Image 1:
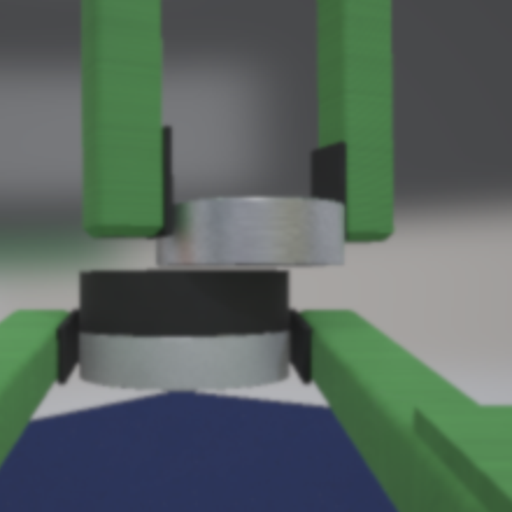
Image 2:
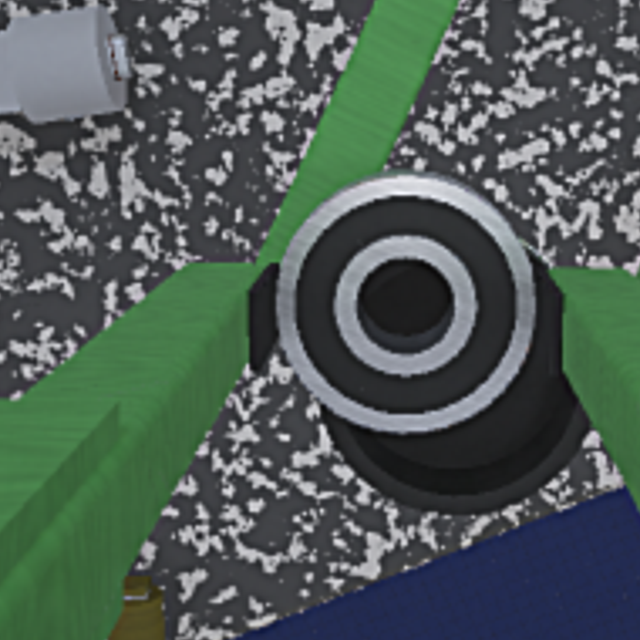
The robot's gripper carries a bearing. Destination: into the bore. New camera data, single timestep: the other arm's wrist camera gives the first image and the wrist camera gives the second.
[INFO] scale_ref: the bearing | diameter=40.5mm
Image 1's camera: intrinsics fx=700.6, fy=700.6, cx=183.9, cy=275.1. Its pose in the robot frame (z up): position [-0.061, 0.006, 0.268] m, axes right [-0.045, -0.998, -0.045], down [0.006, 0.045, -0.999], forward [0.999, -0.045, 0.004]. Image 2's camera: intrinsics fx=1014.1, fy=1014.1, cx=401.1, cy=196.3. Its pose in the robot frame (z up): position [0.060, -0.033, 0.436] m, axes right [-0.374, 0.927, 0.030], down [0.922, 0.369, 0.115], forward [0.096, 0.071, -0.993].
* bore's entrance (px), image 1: [183, 271]
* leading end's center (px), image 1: [249, 265]
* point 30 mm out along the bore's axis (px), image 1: [183, 141]
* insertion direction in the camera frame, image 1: [0.01, 1.00, -0.01]
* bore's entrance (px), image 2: [457, 378]
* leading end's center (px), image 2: [406, 290]
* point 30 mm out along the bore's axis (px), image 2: [468, 439]
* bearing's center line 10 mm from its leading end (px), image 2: [405, 302]
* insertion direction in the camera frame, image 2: [0.01, -0.10, 0.99]
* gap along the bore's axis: 1.0 mm
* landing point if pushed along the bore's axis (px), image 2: [406, 289]
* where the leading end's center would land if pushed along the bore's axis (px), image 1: [249, 269]
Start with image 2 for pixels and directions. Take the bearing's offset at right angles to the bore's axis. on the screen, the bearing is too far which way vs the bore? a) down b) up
b
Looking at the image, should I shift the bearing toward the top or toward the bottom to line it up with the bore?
Shift it toward the bottom of the image.
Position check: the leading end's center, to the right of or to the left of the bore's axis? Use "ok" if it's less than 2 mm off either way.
left
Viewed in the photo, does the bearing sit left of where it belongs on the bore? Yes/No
Yes
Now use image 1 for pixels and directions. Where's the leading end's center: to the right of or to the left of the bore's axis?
right
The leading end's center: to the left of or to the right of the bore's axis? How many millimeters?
14.7 mm right
